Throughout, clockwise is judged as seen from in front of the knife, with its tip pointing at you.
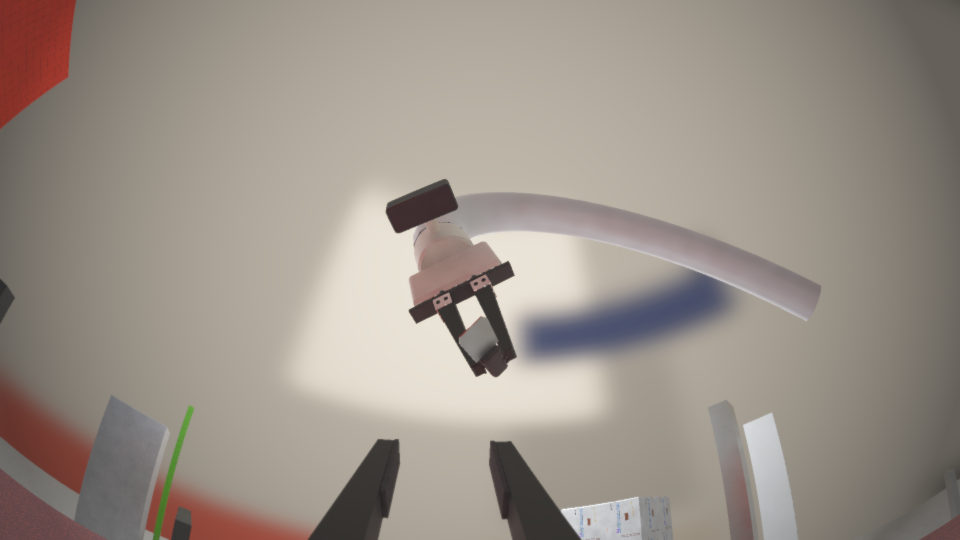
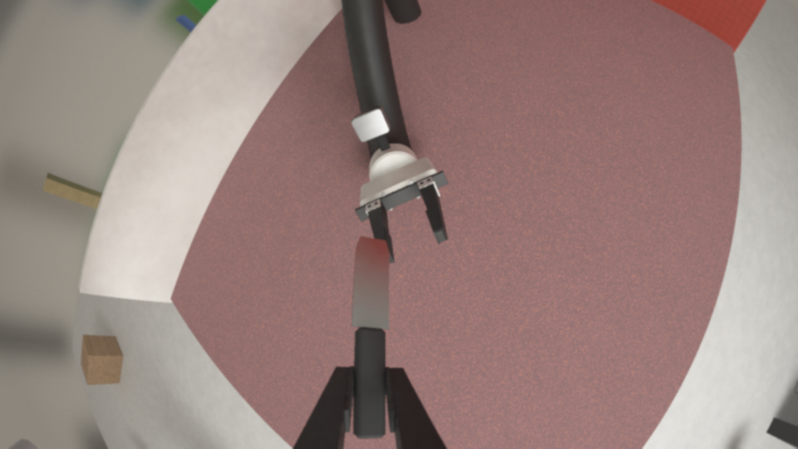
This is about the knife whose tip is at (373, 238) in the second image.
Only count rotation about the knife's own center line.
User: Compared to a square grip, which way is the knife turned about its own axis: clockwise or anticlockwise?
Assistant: Anticlockwise
